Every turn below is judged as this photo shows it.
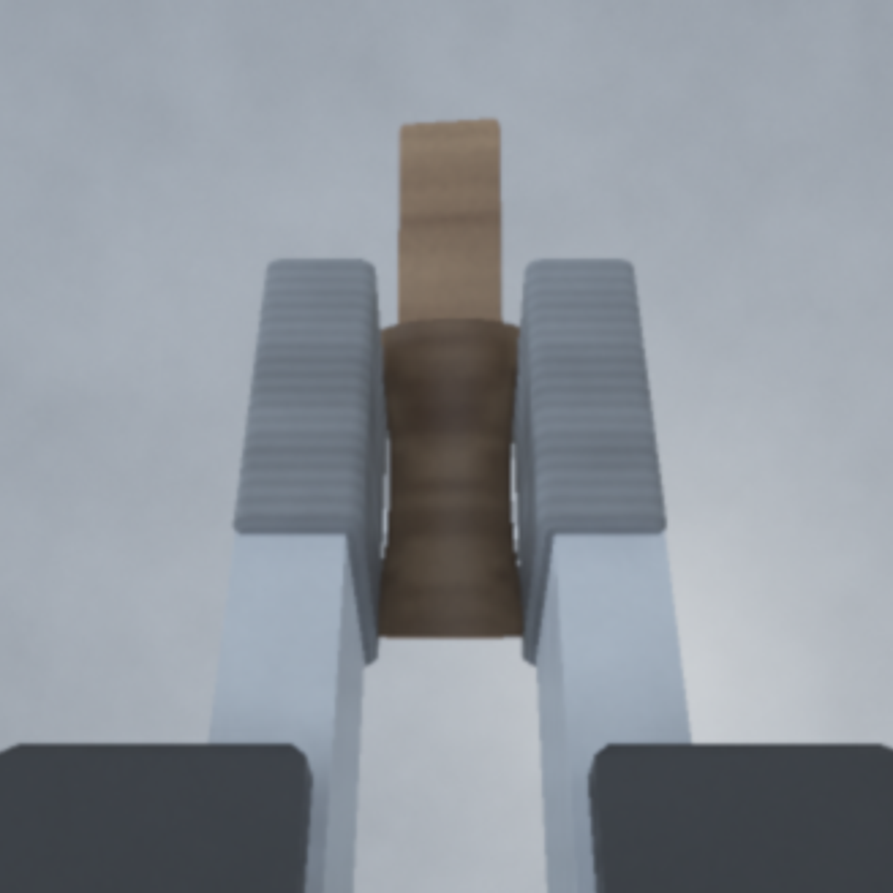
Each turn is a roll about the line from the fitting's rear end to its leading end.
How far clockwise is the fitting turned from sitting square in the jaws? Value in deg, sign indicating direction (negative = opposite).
-7.8
